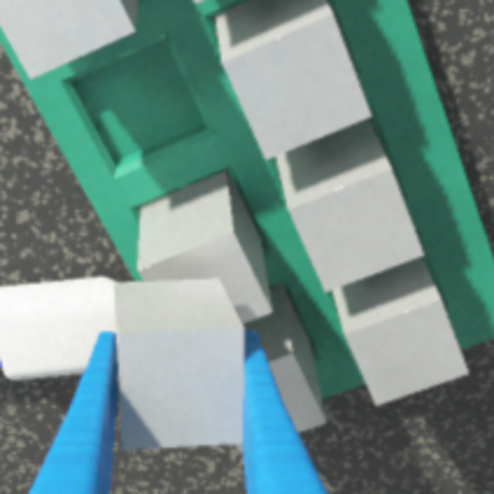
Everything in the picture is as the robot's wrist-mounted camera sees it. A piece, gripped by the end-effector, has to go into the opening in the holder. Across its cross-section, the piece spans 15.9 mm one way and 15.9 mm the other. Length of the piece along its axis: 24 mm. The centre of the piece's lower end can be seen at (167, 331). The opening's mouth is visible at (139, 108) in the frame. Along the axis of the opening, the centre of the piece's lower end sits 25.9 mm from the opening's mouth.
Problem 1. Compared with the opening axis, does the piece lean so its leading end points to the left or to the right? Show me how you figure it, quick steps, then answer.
Leading end at (167, 331)
20 mm back along its center line: (179, 379)
If it were straight, that would be at (166, 416)
The difference has a component of 11.2 px to the right
At about 7.56 px/mm, that's 11.2 / 7.56 = 1.5 mm
Its rear end leans asin(1.5 / 20) = 4° that way, so its leading end points to the left
=> Left

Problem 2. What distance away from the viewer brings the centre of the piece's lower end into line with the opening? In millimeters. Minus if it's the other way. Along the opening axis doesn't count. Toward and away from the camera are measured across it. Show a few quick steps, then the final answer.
Leading end at (167, 331), opening at (139, 108)
Gap along the axis ≈ 25.9 mm
Pushed straight in, it lands at (167, 246)
Its miss has a component of 137.2 px away from the viewer
Scale that way ≈ 5.42 px/mm
Offset = 137.2 / 5.42 = 25.3 mm
=> -25.3

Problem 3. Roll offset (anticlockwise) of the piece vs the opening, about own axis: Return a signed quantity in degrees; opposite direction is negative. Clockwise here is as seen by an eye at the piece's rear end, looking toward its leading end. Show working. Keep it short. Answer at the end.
Across its leading end, its midline runs from (114, 333) to (219, 329)
Matched to the opening, that would run from (119, 354) to (214, 308)
So it's rolled about 24° clockwise
=> -24

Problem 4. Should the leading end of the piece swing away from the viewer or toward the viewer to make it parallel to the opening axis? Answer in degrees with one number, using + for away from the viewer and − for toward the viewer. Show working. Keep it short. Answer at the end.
Leading end at (167, 331)
20 mm back along its center line: (179, 379)
If it were straight, that would be at (166, 416)
The difference has a component of 33.6 px toward the viewer
At about 5.97 px/mm, that's 33.6 / 5.97 = 5.6 mm
Its rear end leans asin(5.6 / 20) = 16° that way, so its leading end points away from the viewer
=> -16

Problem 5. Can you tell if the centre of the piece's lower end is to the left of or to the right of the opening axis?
Right

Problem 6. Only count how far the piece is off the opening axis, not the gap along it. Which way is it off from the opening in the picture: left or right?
Right
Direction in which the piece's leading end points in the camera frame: [-0.09, -0.26, 0.96]
